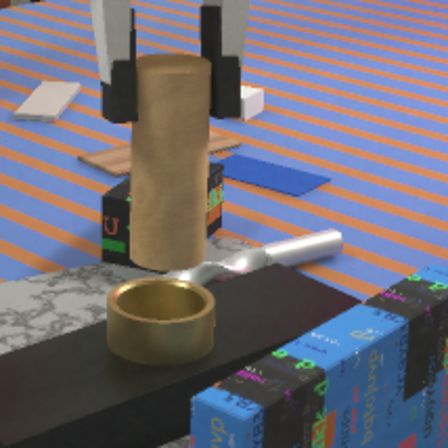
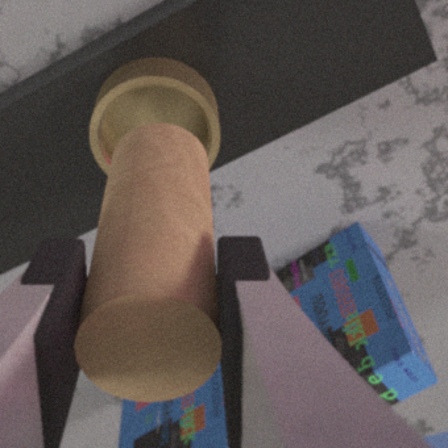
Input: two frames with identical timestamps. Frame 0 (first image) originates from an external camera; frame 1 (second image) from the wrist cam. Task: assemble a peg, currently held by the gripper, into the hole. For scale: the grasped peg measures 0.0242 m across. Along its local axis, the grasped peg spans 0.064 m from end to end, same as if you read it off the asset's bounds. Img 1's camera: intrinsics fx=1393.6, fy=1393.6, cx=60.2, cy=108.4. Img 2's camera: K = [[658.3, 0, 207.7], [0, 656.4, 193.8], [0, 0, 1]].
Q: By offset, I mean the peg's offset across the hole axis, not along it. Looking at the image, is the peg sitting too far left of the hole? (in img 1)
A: No
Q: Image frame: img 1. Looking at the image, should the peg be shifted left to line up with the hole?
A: Yes
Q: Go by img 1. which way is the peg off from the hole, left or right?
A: right
